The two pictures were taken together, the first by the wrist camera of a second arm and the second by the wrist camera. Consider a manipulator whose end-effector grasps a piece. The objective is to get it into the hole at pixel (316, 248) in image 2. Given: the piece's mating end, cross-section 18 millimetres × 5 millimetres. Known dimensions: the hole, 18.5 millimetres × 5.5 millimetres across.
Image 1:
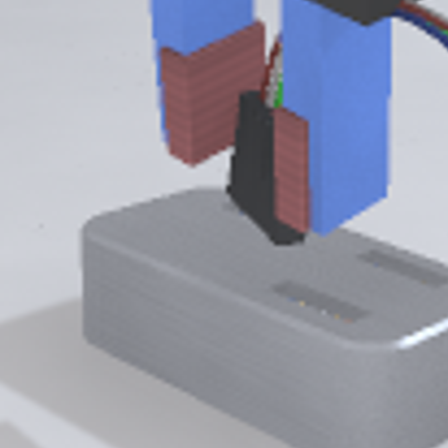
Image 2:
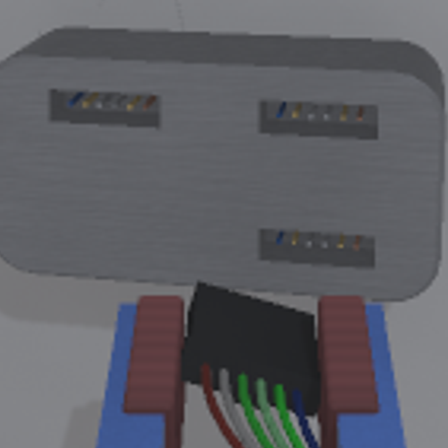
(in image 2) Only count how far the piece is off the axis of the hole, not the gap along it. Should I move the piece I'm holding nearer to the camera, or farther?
I should move it nearer.
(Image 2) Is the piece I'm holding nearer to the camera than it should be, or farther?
It's farther than it should be.
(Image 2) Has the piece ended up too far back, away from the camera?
Yes
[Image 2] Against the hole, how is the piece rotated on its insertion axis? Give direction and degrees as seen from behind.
Clockwise 17.3°
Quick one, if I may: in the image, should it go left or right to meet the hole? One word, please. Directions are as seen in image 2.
right
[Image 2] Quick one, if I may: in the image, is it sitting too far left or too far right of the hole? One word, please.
left
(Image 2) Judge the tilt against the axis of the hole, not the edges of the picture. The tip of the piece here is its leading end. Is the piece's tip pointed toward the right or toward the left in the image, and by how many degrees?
Toward the left, 9.4°
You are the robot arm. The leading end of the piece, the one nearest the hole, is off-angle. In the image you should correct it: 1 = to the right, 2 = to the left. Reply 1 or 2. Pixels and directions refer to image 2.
1
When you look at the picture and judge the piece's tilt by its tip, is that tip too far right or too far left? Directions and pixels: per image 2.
The tip is too far left.
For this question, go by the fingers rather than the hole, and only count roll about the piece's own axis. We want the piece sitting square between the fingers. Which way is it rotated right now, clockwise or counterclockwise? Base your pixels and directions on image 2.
Right now it's rotated clockwise, by 17.3°.
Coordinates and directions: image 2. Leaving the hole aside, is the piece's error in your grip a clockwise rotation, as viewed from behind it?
Yes
